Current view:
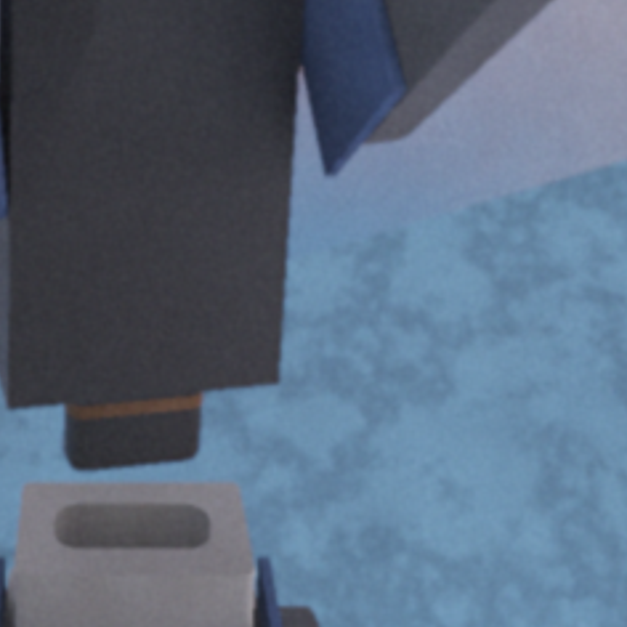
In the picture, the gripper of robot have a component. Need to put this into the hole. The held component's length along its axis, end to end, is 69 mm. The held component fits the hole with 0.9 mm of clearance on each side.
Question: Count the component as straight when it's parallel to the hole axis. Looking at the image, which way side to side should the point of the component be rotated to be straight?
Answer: Right
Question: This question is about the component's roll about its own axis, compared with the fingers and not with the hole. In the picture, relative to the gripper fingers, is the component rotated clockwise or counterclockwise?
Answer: It's rotated counterclockwise.
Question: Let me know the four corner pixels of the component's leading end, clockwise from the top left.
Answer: [63, 448], [187, 435], [200, 459], [72, 473]
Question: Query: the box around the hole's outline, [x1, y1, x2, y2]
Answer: [54, 503, 211, 548]
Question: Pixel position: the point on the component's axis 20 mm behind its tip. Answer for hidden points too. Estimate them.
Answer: [139, 244]
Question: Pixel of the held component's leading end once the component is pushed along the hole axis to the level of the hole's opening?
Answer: [131, 512]
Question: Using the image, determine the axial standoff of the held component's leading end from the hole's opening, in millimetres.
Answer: 6
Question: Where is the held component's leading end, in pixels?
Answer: [131, 453]
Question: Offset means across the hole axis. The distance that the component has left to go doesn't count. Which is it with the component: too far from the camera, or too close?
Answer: Too far from the camera, 2 mm.
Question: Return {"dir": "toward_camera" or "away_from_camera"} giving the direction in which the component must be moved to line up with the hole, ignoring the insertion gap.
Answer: {"dir": "toward_camera"}
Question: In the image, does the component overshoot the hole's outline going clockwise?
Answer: No.
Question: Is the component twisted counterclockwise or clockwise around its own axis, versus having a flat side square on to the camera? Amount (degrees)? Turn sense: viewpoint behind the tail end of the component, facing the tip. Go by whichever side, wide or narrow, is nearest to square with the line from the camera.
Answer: 16 deg counterclockwise
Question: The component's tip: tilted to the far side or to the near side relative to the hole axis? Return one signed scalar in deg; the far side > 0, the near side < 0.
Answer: -3
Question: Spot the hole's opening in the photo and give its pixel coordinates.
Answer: [132, 525]
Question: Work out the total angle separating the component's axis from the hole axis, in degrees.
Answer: 3
